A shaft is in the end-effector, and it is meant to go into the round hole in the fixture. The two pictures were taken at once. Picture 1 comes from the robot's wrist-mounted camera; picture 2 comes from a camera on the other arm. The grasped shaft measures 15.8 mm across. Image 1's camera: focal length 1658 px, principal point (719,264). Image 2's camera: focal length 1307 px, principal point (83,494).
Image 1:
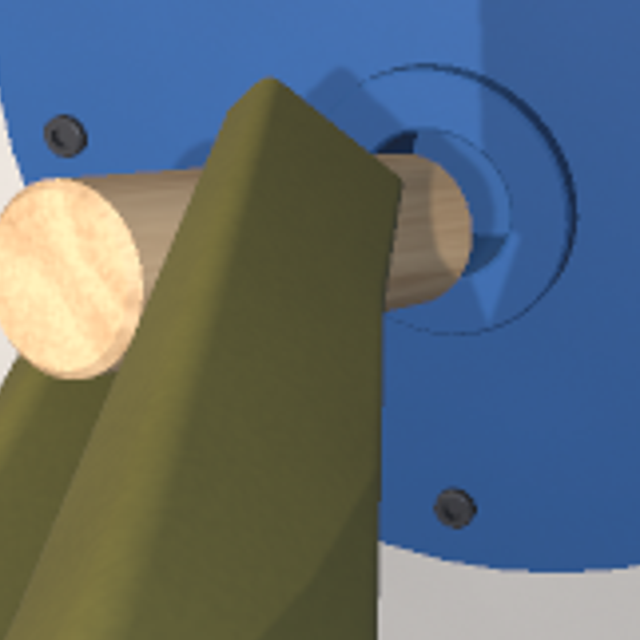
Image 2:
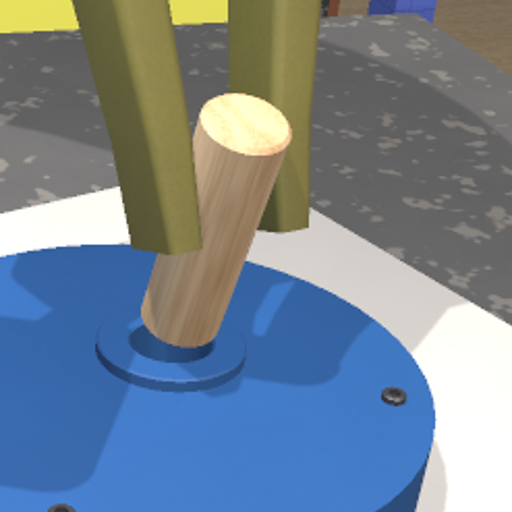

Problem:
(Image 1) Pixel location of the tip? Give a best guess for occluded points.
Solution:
(410,228)
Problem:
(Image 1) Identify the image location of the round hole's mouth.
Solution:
(434,207)
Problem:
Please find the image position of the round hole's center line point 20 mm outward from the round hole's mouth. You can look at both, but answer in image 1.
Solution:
(354,274)
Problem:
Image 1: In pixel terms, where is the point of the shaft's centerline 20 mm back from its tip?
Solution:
(287,246)
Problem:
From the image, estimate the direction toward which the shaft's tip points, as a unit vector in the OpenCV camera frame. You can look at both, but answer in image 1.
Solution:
[0.40, -0.10, 0.91]
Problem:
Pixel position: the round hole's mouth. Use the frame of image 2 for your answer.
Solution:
(171,339)
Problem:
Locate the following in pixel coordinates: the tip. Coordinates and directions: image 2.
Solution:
(179,320)
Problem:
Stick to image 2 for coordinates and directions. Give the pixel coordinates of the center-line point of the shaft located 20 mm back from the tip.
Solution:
(205,244)
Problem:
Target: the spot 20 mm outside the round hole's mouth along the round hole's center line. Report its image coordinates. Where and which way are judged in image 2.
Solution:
(180,247)
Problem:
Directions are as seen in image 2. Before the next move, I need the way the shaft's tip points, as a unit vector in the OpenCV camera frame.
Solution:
[-0.18, 0.59, 0.79]
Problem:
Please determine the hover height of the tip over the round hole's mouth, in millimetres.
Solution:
4
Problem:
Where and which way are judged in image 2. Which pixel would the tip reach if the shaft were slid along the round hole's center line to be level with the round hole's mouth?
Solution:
(177,338)
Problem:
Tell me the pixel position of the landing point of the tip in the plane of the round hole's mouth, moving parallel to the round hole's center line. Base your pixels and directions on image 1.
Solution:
(425,216)
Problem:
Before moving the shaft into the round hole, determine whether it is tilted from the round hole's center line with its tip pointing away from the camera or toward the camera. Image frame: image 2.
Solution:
away
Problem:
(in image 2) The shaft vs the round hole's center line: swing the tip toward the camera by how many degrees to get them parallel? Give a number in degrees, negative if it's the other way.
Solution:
15
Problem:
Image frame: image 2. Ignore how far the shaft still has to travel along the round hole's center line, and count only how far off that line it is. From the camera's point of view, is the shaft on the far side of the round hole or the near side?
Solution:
The far side
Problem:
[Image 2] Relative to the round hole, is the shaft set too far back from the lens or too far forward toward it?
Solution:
Too far back from the lens, 1 mm.
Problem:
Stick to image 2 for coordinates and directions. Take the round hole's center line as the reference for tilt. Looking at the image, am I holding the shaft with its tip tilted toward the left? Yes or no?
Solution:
Yes
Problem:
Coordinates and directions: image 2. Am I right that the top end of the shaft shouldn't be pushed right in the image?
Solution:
Yes
